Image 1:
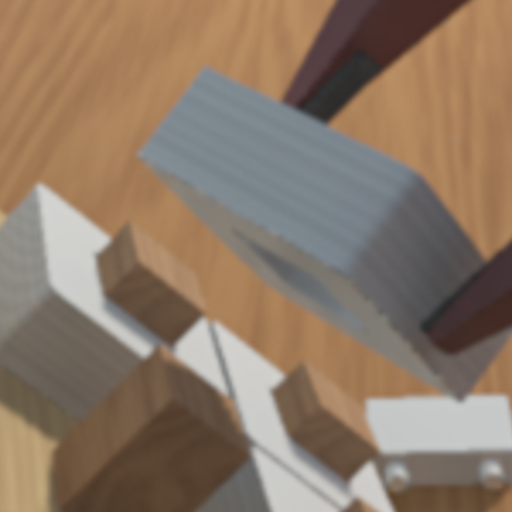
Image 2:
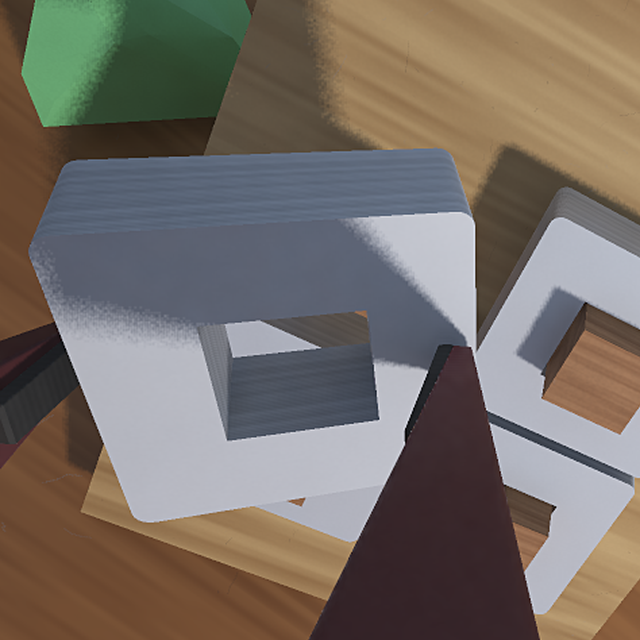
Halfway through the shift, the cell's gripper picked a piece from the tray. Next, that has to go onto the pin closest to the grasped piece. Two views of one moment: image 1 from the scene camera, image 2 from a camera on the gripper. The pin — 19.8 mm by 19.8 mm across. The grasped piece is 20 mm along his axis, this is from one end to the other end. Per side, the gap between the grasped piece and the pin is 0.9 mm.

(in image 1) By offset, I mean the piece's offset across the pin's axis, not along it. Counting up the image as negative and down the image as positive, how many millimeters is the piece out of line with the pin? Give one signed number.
-3.2 mm
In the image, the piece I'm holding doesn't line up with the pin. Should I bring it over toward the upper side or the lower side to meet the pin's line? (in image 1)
lower
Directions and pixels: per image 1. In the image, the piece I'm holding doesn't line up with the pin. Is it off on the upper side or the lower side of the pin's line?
upper
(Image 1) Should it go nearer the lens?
No
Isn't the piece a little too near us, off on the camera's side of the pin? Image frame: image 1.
Yes
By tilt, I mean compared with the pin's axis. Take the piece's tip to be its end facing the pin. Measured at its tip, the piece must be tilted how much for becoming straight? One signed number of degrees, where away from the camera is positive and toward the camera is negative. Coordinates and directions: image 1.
+19°
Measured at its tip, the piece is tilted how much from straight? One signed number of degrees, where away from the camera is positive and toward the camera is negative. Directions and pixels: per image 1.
-19°
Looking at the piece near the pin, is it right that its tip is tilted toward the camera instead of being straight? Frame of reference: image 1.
Yes
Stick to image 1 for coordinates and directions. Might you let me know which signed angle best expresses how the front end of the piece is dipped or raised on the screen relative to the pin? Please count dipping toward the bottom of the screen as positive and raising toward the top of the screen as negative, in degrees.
+9°
